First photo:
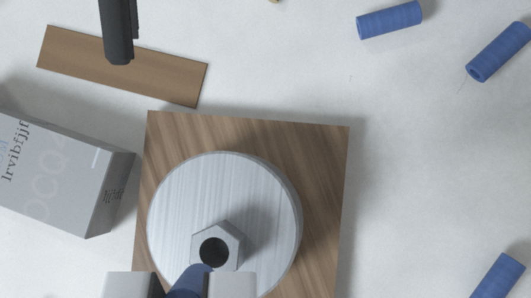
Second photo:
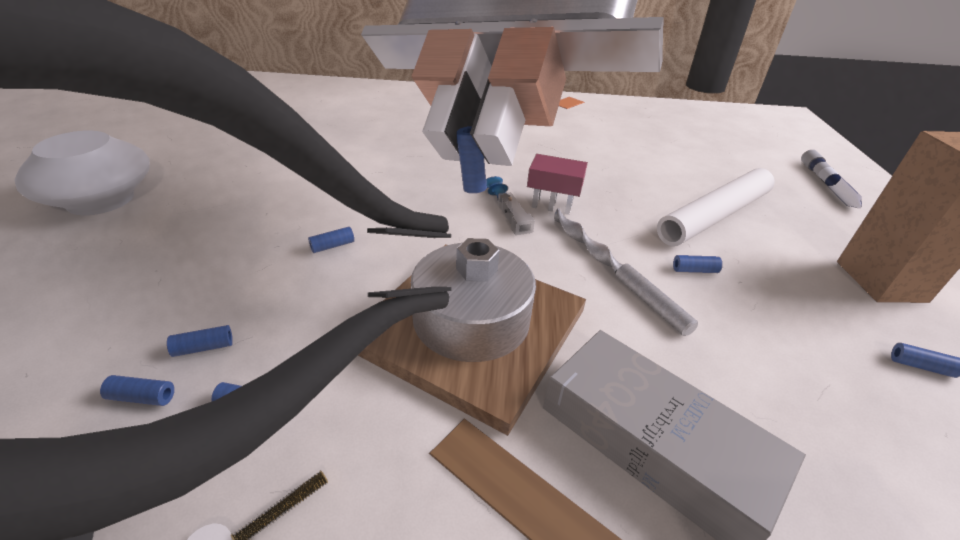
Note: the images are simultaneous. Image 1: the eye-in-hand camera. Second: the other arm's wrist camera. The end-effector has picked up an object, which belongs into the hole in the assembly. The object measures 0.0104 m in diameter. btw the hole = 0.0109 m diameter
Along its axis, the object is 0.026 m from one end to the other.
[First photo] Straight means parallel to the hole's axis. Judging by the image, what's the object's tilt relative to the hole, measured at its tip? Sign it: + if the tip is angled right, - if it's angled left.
-8.6°
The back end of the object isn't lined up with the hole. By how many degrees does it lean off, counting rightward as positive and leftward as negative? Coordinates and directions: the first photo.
+8.6°
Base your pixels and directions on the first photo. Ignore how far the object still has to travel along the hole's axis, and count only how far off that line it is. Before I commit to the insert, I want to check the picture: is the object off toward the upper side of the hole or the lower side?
It's off toward the lower side in the picture.
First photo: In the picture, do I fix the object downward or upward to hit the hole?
Fix it upward in the picture.
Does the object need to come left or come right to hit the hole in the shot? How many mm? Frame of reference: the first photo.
Left, 4.0 mm
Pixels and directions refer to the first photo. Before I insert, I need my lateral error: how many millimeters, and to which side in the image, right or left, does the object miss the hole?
4.0 mm, right
